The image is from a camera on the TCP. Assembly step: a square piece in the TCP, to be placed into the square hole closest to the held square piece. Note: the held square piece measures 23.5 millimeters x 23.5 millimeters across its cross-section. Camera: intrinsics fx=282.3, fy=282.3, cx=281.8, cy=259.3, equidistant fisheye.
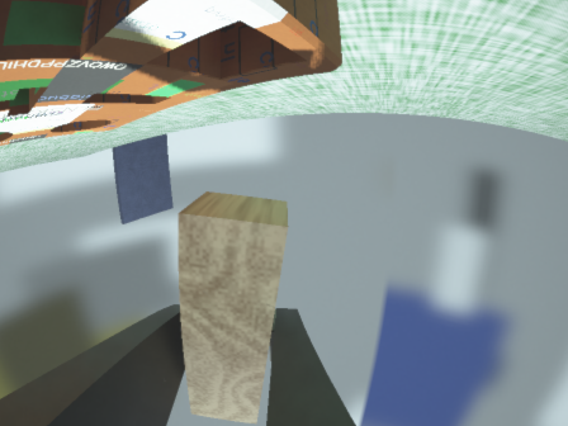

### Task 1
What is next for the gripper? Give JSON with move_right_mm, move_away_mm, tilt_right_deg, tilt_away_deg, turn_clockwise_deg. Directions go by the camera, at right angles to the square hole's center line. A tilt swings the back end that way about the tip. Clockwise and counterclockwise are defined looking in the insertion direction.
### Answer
{"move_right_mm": -1.4, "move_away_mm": -6.2, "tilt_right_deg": 9, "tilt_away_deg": -6, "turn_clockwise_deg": -28}
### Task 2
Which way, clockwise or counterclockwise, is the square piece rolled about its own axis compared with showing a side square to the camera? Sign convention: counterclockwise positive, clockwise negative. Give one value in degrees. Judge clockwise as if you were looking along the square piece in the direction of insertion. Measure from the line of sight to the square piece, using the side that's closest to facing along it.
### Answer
+7.2
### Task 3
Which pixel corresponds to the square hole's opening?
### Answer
(227, 57)
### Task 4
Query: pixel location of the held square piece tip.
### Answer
(240, 205)
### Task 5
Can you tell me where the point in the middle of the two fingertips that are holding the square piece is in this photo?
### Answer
(234, 321)
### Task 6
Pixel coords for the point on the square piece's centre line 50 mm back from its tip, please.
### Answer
(229, 355)
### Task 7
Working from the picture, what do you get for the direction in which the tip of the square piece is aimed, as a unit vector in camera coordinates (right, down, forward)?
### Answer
[0.14, -0.90, -0.42]
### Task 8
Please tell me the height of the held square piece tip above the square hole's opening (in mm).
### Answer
35.0 mm
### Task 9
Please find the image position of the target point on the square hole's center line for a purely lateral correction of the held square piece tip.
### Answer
(234, 210)
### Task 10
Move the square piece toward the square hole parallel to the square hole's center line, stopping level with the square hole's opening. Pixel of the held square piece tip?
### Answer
(233, 65)
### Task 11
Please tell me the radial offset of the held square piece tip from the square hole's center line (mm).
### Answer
6.3 mm
